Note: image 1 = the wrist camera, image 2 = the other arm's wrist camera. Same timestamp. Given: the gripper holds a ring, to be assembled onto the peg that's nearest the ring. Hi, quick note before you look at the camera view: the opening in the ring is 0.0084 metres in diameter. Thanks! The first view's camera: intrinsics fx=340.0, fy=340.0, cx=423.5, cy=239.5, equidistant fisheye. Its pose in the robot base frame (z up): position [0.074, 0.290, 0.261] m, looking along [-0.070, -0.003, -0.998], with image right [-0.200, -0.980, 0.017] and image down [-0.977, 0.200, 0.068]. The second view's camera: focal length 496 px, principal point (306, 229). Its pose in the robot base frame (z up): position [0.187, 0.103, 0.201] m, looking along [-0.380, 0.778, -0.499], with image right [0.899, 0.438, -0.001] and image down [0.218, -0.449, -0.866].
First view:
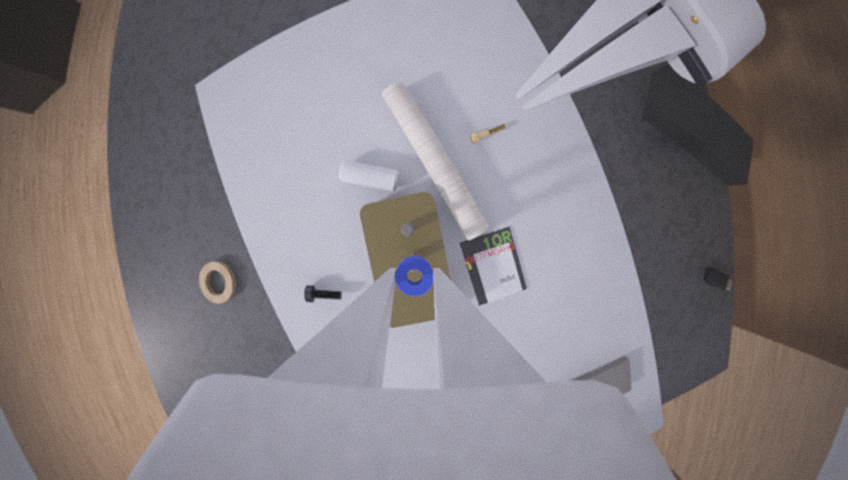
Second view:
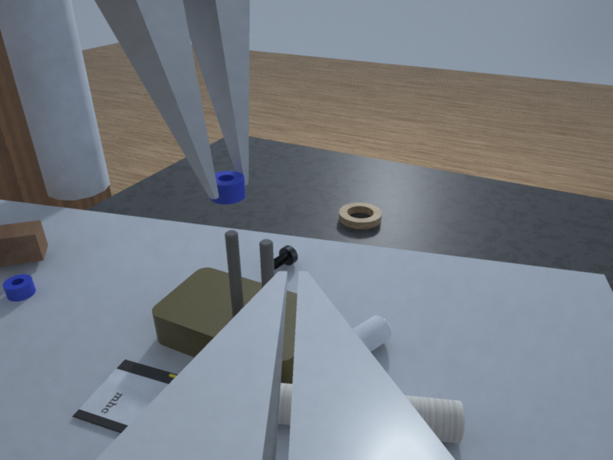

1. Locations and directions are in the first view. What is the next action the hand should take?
It's lined up and straight, so slide it straight on.
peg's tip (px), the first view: (415, 267)
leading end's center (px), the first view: (414, 273)
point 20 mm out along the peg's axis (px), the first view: (414, 272)
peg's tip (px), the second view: (231, 232)
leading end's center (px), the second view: (227, 196)
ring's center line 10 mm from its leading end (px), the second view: (226, 179)
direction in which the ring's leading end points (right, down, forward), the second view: [0.00, 0.87, 0.50]
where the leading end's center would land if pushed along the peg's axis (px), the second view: (231, 232)
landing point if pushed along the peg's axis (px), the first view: (415, 267)
